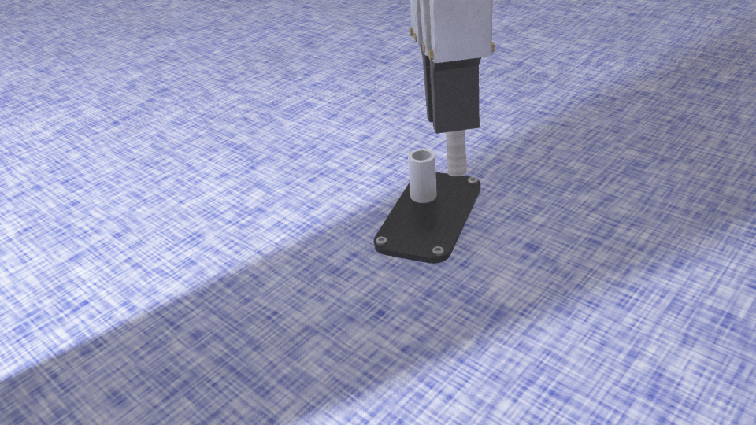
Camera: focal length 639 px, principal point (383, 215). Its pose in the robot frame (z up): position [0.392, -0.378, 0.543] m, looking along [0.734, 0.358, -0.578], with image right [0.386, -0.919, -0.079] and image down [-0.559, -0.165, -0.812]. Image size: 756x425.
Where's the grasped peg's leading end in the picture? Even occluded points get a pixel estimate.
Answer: (457, 172)
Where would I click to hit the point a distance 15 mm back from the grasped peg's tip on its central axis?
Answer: (456, 146)
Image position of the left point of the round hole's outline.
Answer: (411, 155)
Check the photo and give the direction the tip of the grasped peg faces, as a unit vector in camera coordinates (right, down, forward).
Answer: [0.10, 0.88, 0.46]
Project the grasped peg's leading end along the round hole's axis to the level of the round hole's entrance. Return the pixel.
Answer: (457, 179)
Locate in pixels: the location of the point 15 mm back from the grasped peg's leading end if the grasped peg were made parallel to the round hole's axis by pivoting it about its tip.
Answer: (456, 147)
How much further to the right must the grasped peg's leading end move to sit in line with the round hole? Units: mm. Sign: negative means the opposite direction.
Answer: -19.3
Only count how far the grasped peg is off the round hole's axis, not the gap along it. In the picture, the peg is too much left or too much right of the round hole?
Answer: Too much right
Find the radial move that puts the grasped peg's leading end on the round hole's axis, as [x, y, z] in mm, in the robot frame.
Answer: [18.9, 27.3, 0.0]
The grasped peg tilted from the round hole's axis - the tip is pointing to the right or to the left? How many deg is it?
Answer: 1° right
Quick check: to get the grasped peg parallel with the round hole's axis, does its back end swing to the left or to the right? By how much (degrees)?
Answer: 1° right
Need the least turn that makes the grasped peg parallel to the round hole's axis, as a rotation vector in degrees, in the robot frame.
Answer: [4, -7, 0]
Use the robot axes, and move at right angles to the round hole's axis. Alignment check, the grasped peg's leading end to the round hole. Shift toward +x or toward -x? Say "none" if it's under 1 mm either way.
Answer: +x
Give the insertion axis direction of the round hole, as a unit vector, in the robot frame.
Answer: [0.00, 0.00, -1.00]
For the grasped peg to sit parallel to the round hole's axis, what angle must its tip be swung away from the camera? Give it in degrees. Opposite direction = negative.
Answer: +8
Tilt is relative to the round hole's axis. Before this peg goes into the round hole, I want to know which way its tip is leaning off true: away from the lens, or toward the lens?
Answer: Toward the lens
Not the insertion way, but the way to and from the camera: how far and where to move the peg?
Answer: 27.0 mm farther from the camera
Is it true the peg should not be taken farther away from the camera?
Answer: No
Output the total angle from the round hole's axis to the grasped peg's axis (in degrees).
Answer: 8
